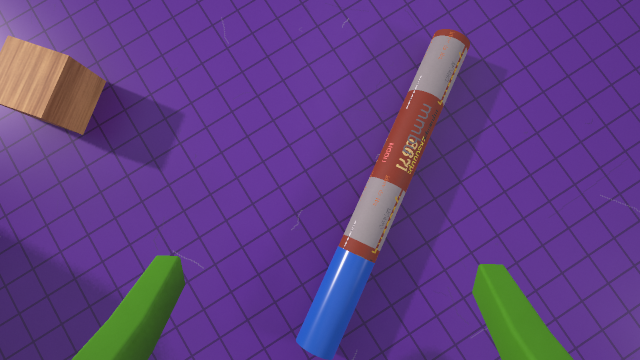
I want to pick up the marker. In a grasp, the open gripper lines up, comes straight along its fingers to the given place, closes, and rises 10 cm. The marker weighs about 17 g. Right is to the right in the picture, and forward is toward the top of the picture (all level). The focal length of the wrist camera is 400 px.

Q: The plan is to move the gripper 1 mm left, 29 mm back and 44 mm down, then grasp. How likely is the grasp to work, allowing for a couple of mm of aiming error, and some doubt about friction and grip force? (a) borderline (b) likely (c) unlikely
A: a

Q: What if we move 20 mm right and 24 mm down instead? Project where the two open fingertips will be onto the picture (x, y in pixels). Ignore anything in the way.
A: (265, 265) and (507, 271)

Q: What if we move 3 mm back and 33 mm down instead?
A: (215, 271) and (442, 277)

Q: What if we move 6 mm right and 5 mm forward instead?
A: (204, 255) and (496, 263)

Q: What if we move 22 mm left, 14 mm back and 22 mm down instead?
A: (141, 307) and (387, 314)

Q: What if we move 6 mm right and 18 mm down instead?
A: (220, 266) and (473, 273)
